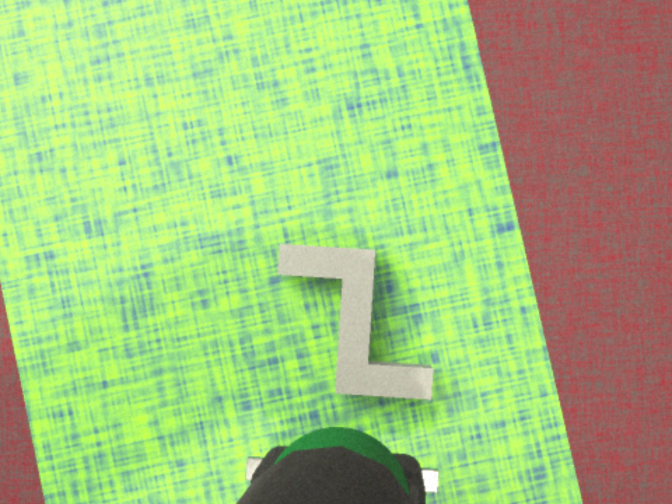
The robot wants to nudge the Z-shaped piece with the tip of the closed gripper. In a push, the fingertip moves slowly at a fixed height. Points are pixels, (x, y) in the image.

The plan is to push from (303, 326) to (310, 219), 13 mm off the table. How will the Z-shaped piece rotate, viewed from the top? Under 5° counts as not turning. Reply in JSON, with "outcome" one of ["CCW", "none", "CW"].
{"outcome": "CW"}
